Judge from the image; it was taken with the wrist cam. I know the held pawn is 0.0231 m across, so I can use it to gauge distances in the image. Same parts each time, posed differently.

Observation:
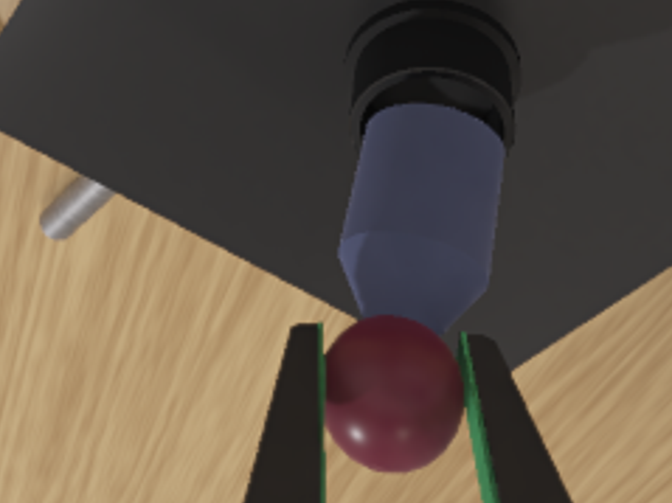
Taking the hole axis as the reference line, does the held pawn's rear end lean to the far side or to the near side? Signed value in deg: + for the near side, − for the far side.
-14.6
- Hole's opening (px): (431, 132)

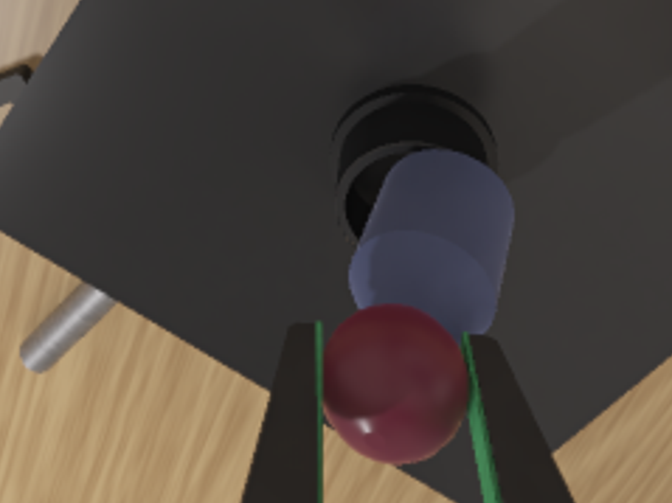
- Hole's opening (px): (413, 209)

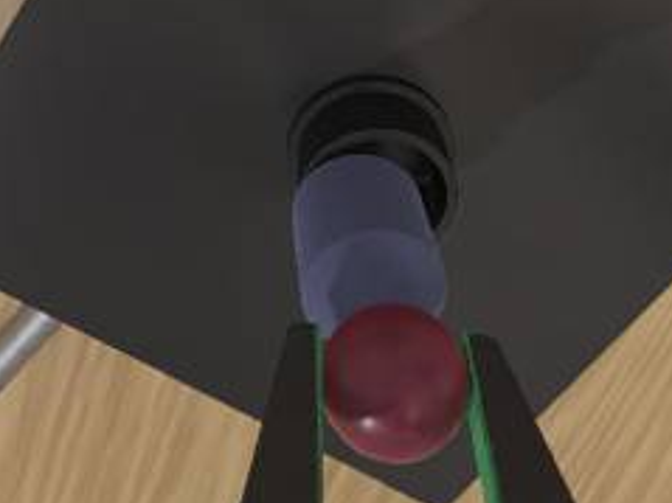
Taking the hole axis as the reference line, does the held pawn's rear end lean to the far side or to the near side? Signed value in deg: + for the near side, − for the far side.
1.3
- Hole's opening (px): (378, 199)

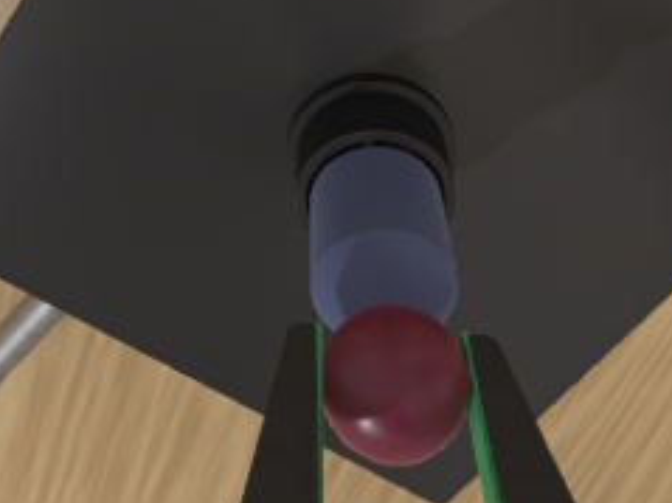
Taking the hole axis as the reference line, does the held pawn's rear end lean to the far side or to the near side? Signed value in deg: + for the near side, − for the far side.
0.0
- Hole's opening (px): (375, 200)

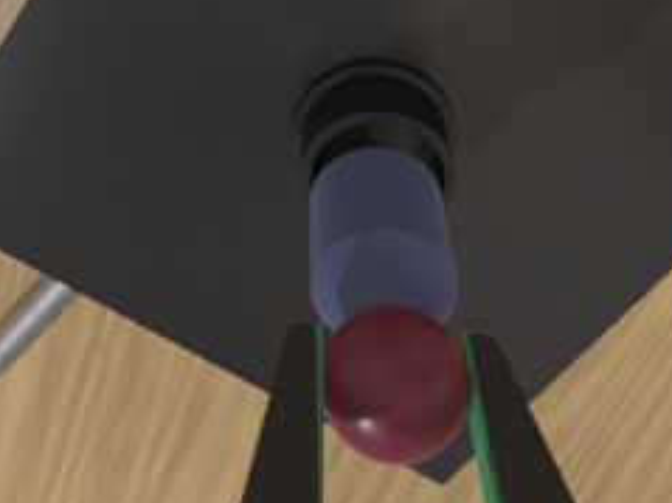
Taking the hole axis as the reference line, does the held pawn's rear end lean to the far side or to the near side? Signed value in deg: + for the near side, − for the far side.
-0.1
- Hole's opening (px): (377, 179)

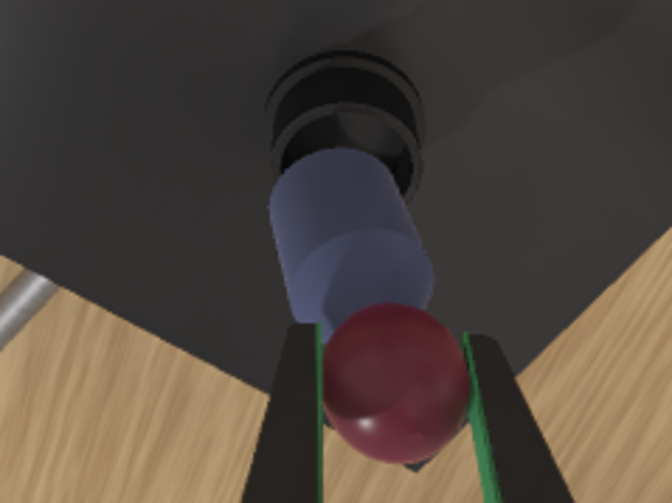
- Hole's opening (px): (346, 169)

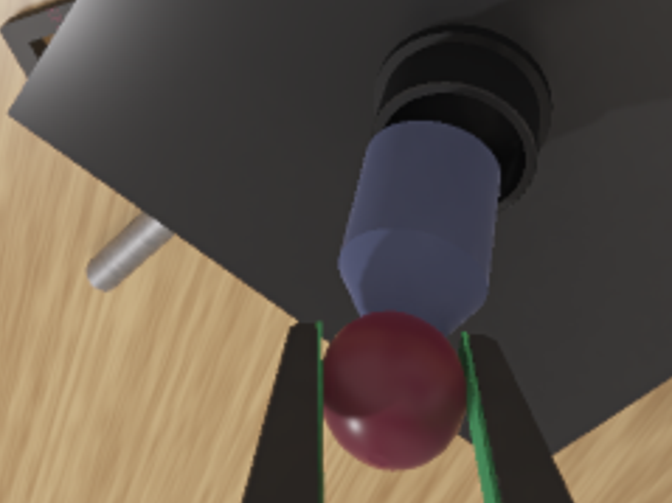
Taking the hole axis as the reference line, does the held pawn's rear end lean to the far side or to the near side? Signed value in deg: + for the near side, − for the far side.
-11.5
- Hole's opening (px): (451, 154)

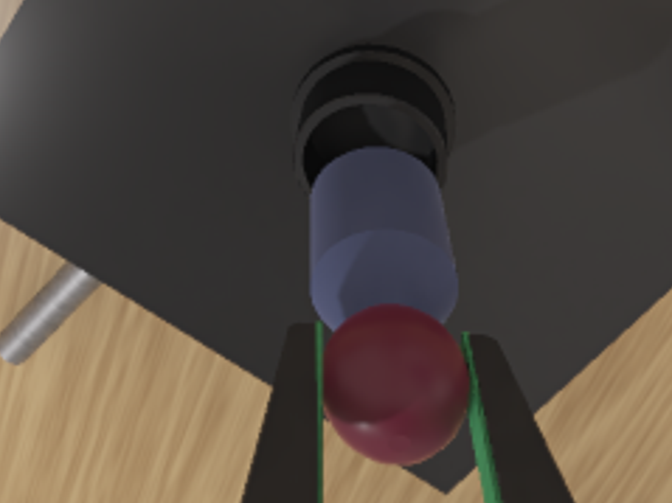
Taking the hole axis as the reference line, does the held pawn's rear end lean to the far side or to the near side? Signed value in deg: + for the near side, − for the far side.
-2.0
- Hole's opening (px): (369, 163)
